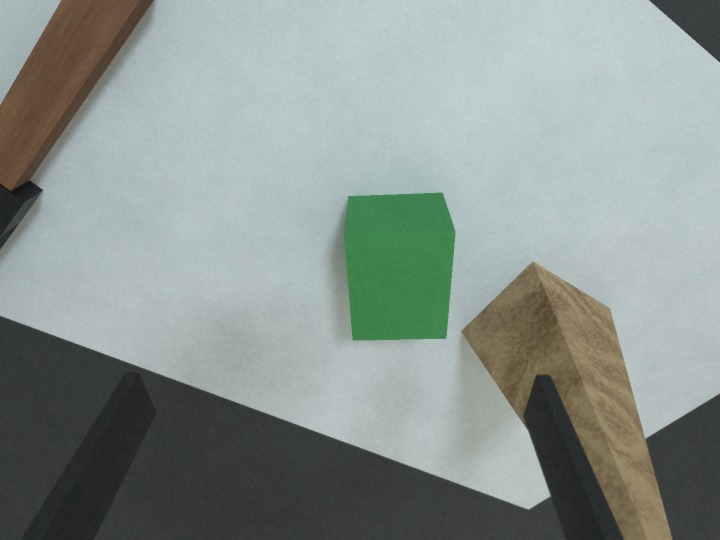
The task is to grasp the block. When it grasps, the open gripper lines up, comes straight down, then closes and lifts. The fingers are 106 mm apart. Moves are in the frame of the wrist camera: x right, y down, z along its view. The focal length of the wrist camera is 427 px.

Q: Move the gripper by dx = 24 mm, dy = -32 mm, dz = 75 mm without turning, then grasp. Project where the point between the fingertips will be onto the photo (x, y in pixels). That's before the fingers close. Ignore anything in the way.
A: (399, 274)

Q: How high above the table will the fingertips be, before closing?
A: 20 mm

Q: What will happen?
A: It's held firmly, and lifts cleanly.

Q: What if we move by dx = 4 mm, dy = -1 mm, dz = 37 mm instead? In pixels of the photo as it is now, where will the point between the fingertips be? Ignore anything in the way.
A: (353, 359)

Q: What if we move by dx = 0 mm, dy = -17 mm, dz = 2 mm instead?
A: (336, 329)

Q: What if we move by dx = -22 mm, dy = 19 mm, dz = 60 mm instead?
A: (292, 397)

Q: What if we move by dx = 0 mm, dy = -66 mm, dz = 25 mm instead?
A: (340, 175)

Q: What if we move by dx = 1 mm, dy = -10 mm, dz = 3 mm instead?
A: (341, 355)

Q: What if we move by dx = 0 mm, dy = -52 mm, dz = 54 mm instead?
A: (343, 225)

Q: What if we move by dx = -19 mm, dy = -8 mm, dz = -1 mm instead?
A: (267, 366)

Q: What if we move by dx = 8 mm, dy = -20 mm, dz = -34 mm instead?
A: (367, 339)
